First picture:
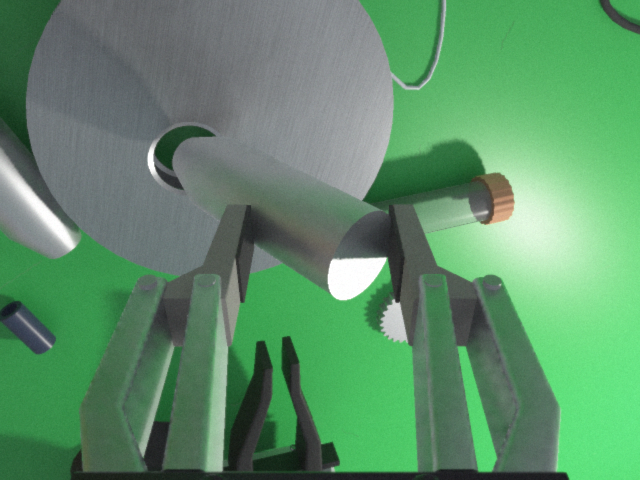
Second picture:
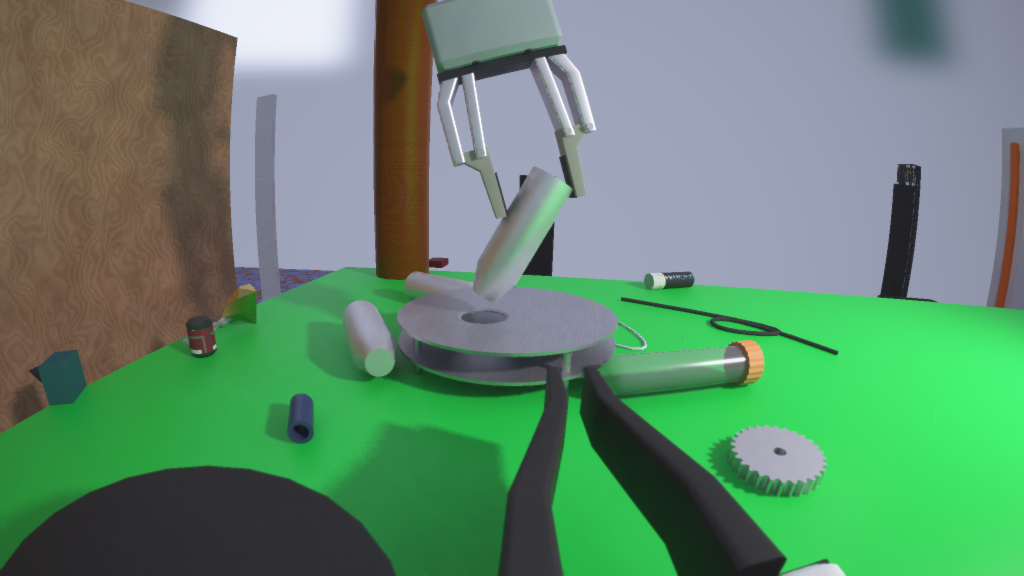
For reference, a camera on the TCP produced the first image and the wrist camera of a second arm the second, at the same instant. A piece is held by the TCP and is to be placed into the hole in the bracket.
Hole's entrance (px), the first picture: (190,160)
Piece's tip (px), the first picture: (191,159)
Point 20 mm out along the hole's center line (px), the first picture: (195,181)
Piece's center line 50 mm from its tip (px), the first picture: (273,205)
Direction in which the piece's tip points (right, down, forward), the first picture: [-0.71, -0.41, 0.56]
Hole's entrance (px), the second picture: (483,315)
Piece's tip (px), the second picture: (483,294)
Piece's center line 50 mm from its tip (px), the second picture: (521,231)
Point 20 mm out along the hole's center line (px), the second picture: (483,286)
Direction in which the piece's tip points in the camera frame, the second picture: [-0.51, 0.84, 0.18]
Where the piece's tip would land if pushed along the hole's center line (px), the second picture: (483,312)
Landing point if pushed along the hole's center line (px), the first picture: (189,146)
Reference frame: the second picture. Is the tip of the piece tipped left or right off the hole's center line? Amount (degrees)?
Left, 29°
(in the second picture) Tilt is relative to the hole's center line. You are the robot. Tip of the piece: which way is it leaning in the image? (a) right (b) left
b
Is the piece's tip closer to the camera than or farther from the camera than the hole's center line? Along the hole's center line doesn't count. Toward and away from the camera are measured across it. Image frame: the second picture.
Farther
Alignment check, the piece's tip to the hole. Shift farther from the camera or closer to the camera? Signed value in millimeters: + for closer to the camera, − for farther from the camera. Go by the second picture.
6.6
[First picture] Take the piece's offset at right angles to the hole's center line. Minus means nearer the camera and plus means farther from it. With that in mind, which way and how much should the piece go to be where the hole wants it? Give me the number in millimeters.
+6.6 mm
